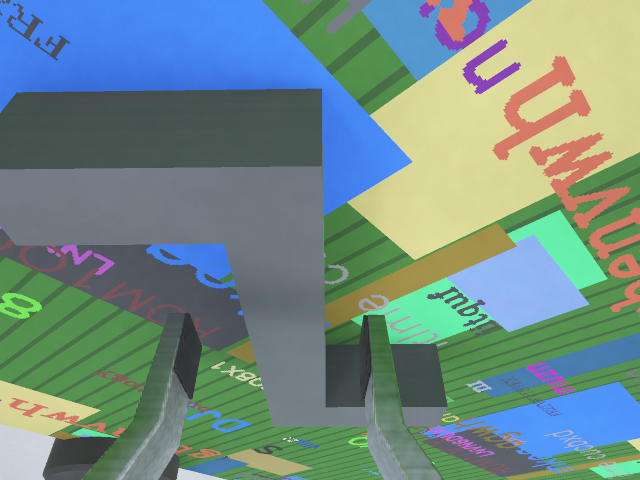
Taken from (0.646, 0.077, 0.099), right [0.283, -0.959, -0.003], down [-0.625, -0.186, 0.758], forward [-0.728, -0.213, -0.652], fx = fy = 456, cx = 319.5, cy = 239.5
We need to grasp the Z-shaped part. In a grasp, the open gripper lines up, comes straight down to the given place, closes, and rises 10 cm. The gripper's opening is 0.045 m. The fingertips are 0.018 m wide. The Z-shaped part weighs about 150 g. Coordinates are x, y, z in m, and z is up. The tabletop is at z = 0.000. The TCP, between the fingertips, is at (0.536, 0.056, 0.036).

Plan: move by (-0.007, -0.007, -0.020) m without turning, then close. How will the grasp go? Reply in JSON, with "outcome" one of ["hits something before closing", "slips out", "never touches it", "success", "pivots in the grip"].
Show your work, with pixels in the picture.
Open fingertips: (229, 287) and (371, 289)
Their height above the table: 0.016 m
Way in: clear.
The fingers overlap it by 0.013 m from their tips.
Width at the pads: 0.023 m
Once gripped, the pads press on it head-on.
Weight: about 150 g
Center of mass: (290, 309), 0.015 m horizontally from the middle of where it's gripped
The pads can hold that.
Answer: {"outcome": "success"}
